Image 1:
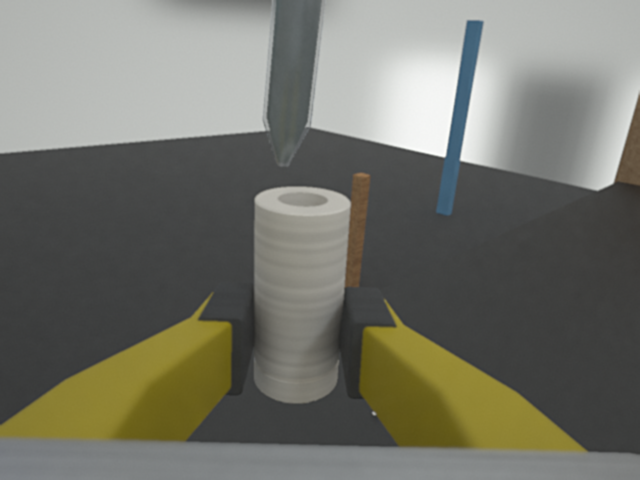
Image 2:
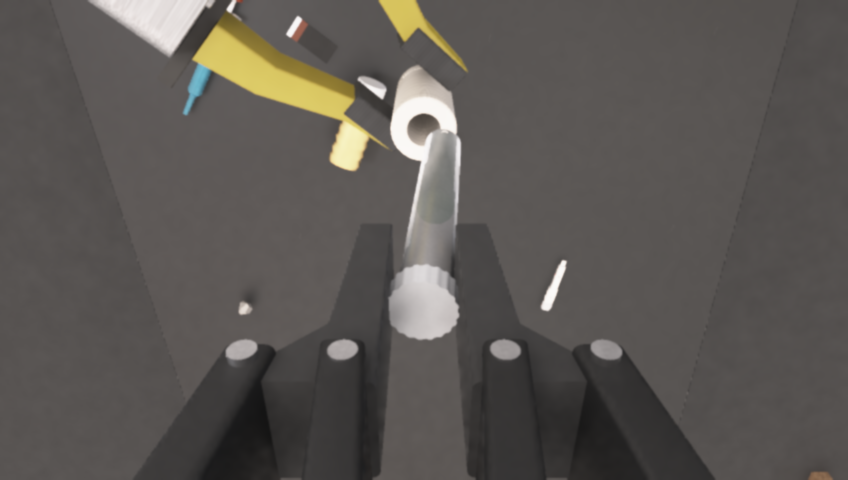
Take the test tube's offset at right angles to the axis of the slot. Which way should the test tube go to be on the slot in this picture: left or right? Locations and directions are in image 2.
left

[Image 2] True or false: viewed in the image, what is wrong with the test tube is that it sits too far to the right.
True

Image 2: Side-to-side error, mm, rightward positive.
7 mm

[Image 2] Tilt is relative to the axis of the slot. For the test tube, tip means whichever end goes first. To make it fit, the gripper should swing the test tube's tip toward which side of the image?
Left

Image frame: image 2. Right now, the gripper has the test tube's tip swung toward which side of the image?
Right

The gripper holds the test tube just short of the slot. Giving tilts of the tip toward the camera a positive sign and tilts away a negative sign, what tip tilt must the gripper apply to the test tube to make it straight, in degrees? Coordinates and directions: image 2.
-1.7°
